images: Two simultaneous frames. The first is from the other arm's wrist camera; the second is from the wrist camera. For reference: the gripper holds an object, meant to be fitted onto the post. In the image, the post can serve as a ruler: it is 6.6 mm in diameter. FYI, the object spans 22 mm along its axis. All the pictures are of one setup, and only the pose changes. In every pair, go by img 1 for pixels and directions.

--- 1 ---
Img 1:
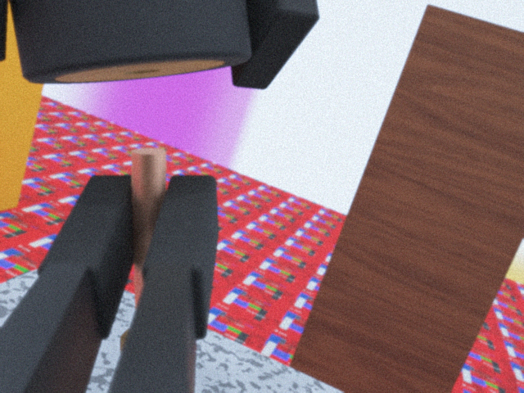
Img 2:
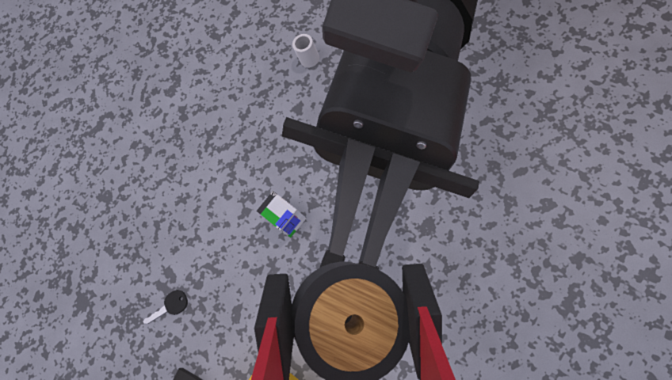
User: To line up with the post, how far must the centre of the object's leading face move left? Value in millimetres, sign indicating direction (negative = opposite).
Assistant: -1
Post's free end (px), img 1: x=148, y=151
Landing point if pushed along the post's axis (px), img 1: x=143, y=149

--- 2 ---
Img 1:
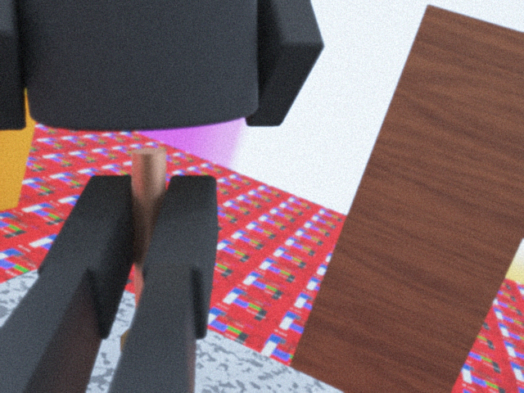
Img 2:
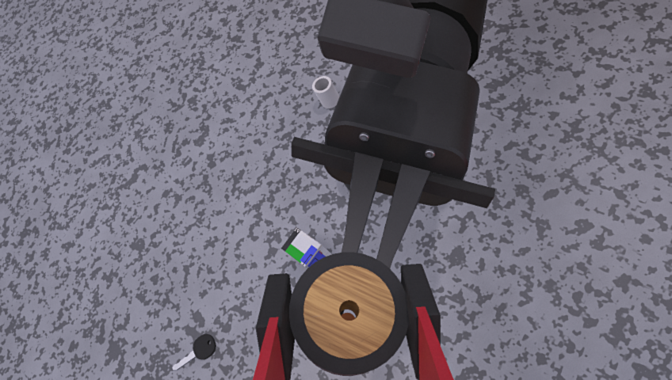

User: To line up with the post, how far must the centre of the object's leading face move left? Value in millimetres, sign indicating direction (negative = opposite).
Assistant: 0
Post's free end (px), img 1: x=148, y=151
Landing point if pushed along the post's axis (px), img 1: x=148, y=151

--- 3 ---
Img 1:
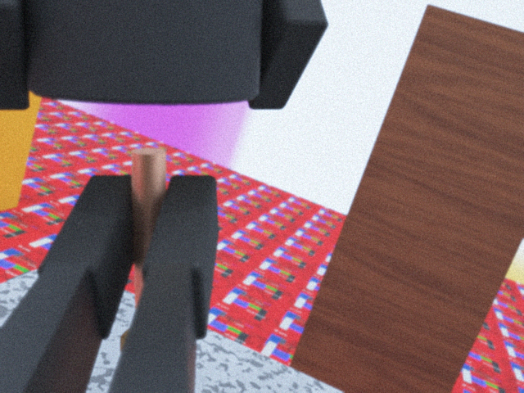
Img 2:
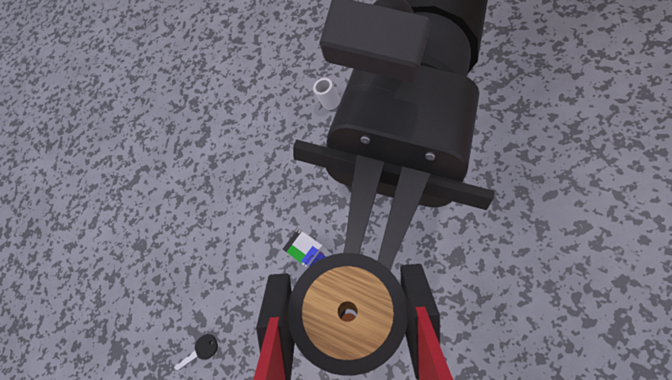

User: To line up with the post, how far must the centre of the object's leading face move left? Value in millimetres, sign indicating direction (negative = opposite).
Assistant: 0
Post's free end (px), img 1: x=148, y=151
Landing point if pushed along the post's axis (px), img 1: x=148, y=151

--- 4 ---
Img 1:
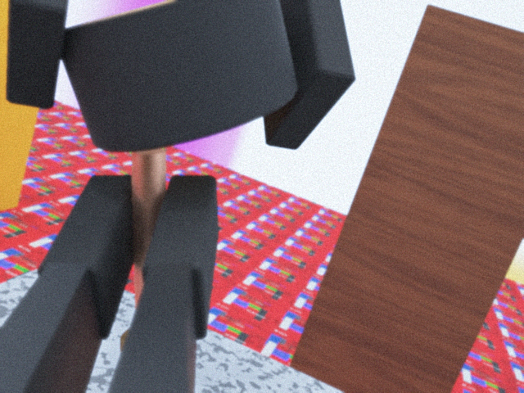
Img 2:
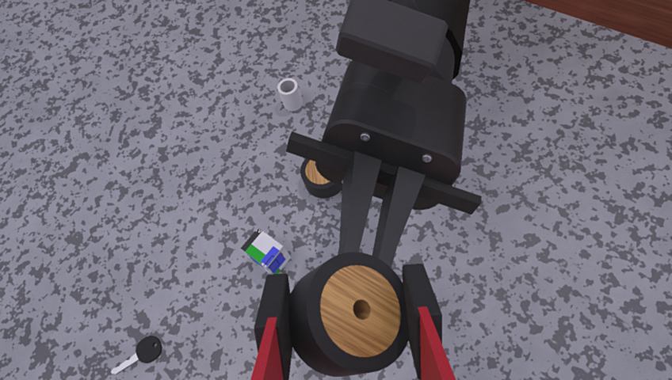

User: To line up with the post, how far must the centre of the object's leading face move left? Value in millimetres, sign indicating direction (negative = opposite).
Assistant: 9
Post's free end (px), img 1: x=148, y=151
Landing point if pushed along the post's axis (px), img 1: x=196, y=147
